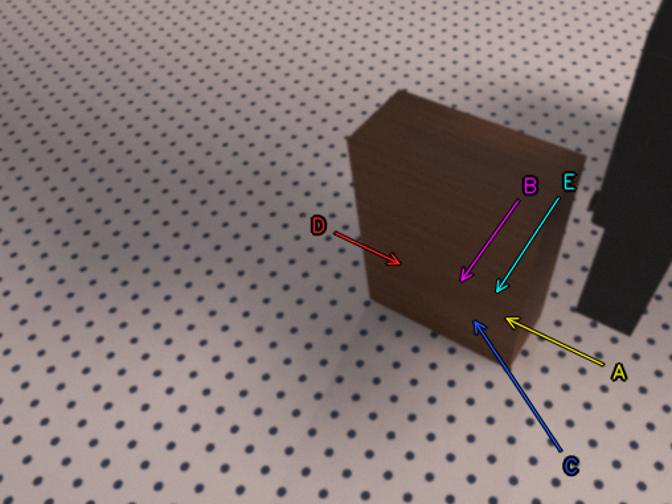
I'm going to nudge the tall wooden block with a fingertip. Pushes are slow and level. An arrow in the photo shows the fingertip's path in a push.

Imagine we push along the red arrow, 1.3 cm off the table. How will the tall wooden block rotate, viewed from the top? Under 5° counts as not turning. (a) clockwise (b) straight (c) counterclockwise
b
